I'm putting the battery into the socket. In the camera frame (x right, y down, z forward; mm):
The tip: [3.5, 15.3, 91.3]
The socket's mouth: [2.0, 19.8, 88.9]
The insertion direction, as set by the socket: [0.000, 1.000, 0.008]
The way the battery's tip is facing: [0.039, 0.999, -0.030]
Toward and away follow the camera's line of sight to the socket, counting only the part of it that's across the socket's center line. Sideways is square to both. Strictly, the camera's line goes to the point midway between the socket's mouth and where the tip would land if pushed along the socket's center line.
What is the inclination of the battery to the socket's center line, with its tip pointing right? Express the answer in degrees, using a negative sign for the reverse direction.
+2
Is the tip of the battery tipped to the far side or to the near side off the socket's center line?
near side
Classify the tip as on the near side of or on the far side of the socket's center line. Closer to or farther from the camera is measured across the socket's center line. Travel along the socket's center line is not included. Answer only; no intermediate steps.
far side
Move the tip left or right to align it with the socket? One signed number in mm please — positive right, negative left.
-1.4
